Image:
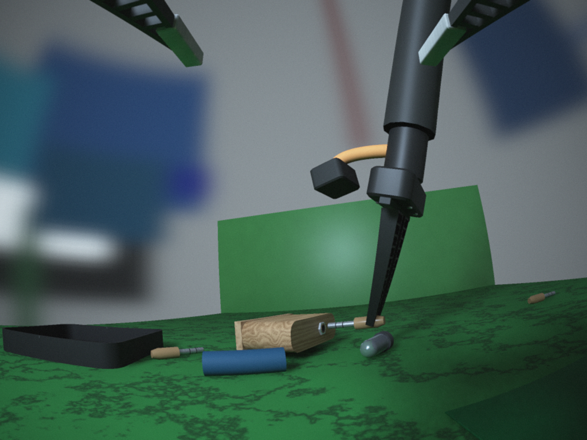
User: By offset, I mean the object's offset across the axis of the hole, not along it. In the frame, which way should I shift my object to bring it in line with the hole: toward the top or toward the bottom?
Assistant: bottom
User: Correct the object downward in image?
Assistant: Yes
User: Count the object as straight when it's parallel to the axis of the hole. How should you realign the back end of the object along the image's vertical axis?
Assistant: Tilt it down
